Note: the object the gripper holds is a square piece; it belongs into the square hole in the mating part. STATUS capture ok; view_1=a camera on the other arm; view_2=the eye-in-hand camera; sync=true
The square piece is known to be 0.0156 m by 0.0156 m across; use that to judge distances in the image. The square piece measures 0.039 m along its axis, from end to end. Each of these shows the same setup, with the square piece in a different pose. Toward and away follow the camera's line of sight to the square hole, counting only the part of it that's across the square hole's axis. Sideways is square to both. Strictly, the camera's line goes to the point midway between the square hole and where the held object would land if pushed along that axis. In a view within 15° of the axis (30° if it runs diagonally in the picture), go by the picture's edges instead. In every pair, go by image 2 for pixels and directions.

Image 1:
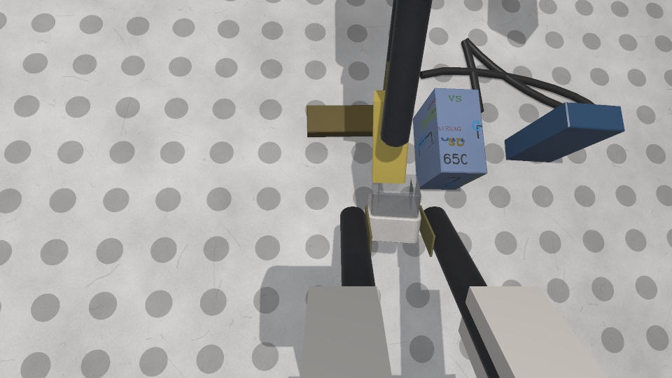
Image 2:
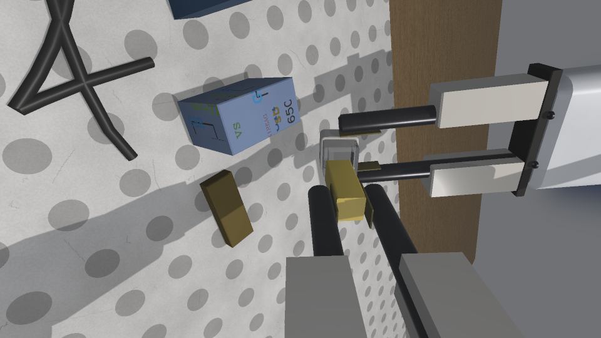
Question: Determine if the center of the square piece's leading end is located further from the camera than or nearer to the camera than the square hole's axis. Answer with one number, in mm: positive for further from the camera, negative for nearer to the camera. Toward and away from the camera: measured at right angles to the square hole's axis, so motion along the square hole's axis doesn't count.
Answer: 3.1
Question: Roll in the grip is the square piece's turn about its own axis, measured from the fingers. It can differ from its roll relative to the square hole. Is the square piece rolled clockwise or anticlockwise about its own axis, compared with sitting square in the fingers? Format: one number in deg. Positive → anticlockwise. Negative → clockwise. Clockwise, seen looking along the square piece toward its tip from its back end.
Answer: -1
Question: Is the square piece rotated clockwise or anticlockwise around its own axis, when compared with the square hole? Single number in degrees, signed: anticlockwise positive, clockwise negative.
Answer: -1
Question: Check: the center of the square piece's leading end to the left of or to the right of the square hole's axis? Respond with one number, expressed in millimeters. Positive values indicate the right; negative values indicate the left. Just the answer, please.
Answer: -3.2
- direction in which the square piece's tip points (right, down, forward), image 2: [-0.07, -0.53, 0.85]

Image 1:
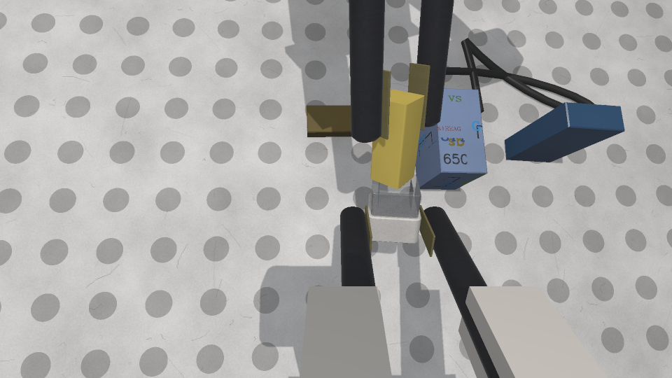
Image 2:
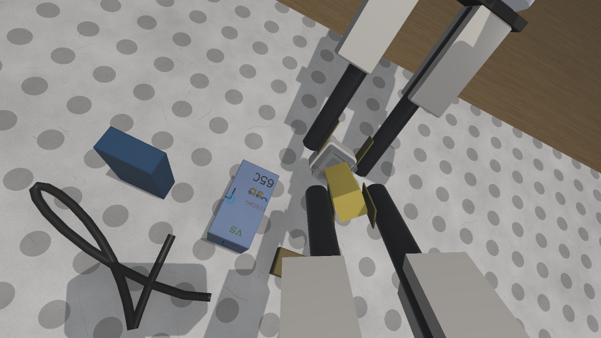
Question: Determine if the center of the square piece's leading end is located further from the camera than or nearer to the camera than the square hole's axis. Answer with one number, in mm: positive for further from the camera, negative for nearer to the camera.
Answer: 1.0
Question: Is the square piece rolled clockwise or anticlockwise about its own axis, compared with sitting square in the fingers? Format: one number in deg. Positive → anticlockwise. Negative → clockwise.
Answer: 19
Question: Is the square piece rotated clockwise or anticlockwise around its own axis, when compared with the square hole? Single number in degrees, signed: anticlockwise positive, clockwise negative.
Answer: -34
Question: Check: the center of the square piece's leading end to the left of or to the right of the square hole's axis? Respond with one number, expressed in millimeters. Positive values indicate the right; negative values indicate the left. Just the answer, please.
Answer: 1.8
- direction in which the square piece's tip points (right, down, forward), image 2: [-0.05, -0.39, 0.92]

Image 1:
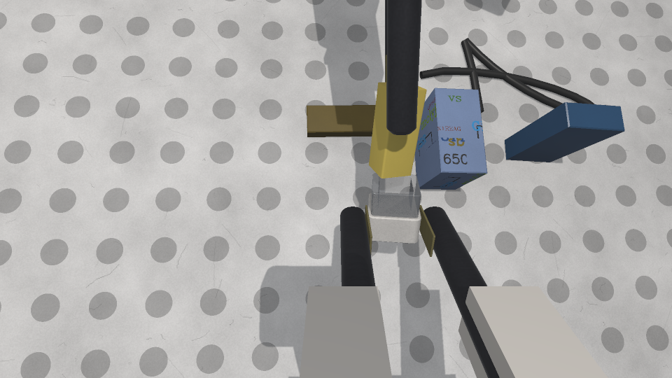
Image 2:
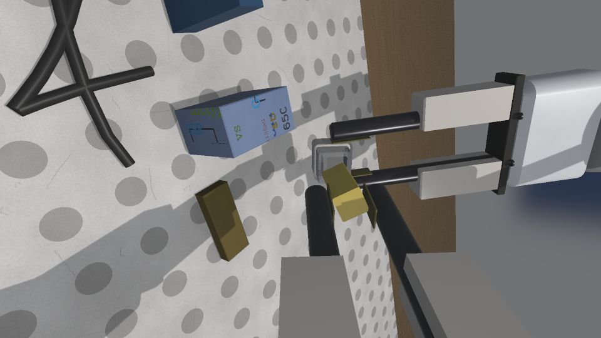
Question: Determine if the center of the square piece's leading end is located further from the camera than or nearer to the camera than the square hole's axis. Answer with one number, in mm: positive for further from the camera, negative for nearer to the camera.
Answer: 3.2
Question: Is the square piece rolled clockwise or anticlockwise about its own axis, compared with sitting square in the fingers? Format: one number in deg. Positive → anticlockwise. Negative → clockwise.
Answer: 25
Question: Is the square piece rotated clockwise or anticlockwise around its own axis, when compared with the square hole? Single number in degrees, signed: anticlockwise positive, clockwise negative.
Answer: 24
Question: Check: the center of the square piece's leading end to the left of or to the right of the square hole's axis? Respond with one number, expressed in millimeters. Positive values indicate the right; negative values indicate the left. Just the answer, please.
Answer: -1.6
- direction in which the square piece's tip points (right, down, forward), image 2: [-0.07, -0.34, 0.94]
